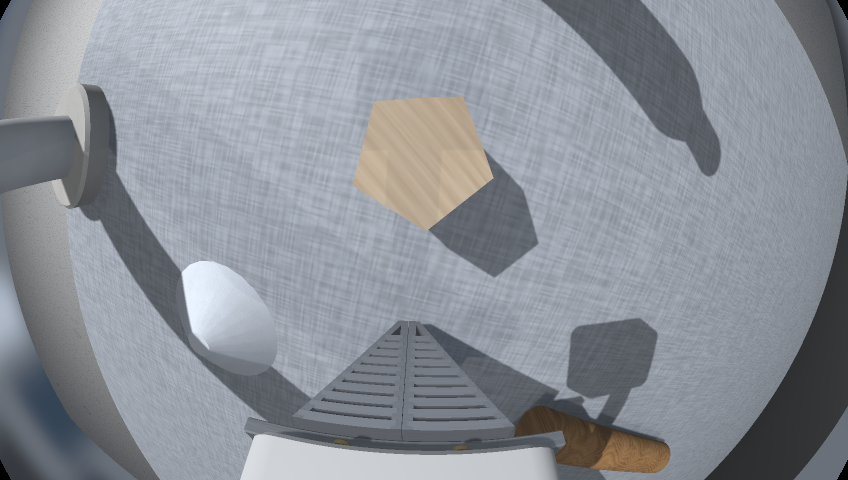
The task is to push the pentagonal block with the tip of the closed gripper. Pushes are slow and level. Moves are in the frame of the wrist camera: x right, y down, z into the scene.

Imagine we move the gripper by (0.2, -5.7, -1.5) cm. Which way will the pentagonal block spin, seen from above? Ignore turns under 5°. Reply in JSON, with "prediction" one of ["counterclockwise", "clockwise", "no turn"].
{"prediction": "no turn"}

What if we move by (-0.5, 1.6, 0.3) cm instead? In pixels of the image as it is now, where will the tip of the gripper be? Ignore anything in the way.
(398, 353)

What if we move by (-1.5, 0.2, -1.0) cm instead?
(371, 335)

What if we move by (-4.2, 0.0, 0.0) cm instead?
(319, 321)

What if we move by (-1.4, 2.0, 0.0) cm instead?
(379, 364)
